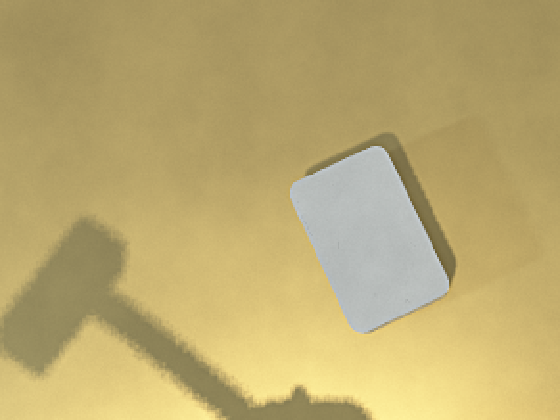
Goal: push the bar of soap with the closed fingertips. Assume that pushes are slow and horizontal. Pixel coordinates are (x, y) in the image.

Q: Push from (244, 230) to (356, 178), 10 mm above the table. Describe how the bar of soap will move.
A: It slides, and turns clockwise by about 50° (seen from above).
